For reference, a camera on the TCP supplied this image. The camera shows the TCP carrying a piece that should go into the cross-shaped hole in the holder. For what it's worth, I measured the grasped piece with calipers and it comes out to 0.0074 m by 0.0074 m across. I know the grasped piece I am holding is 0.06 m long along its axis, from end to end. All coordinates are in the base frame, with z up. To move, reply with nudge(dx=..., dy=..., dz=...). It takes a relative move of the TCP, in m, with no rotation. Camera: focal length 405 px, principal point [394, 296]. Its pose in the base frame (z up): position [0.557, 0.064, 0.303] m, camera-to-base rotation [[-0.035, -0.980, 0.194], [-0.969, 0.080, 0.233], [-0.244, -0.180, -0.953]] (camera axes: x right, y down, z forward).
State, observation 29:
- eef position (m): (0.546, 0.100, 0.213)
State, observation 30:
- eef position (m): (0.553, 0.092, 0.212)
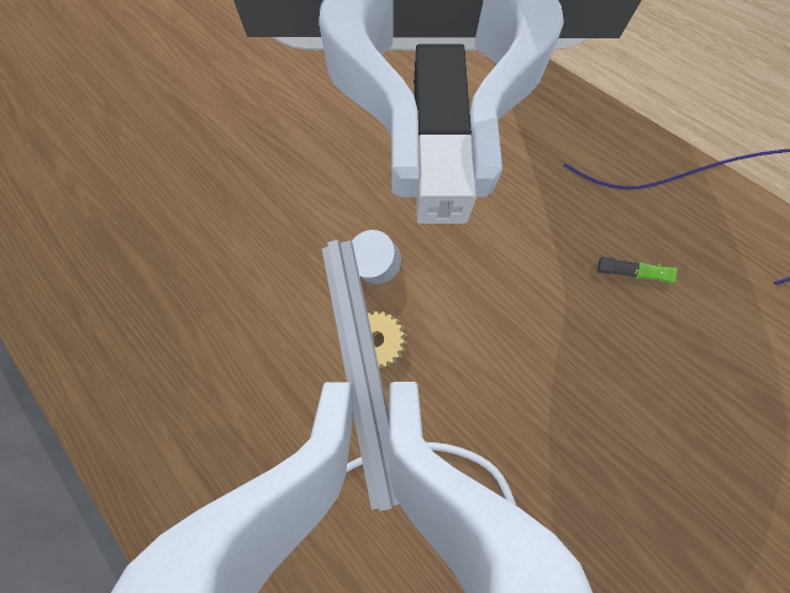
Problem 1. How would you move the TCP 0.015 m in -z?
nudge(dx=0.000, dy=0.000, dz=-0.015)

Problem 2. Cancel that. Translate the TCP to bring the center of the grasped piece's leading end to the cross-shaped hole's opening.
nudge(dx=0.005, dy=-0.027, dz=0.001)
